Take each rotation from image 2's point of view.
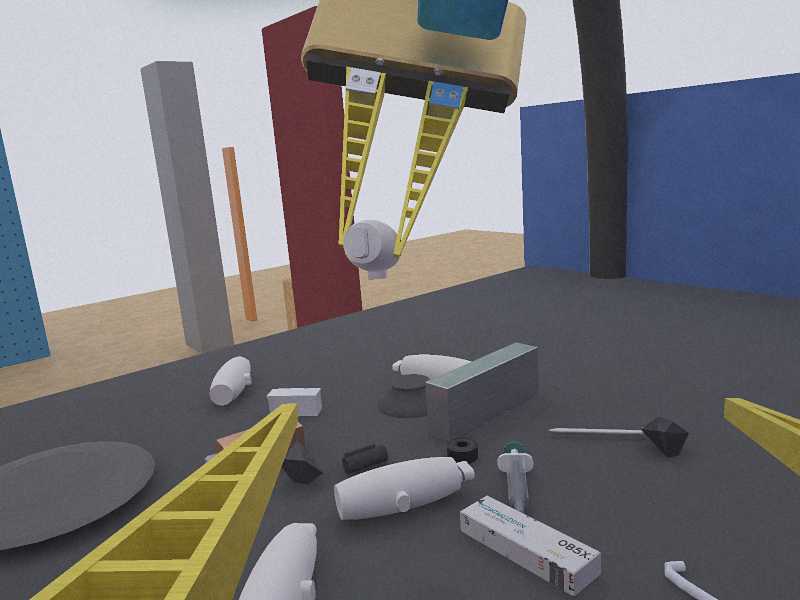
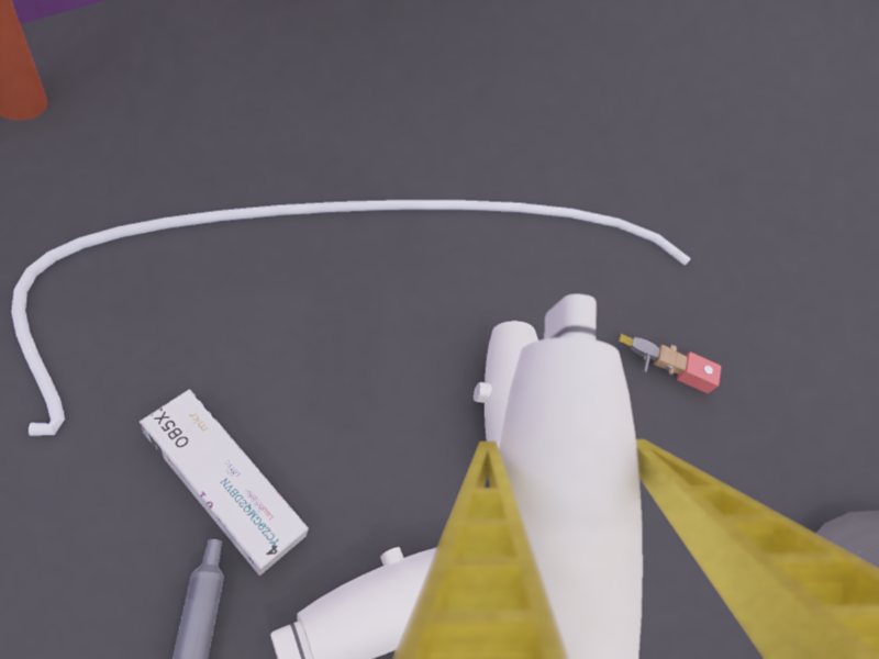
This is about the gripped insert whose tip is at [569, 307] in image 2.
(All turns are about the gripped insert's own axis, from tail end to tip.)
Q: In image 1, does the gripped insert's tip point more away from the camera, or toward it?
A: Toward
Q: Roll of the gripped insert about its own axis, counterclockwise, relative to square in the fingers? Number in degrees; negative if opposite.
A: -13
